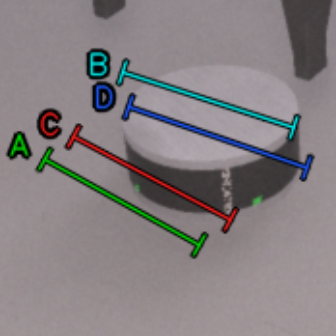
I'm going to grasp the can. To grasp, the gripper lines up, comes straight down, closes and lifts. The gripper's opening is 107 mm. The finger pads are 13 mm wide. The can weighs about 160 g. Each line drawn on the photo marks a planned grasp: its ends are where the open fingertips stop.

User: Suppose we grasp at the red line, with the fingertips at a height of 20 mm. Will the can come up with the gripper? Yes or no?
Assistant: No
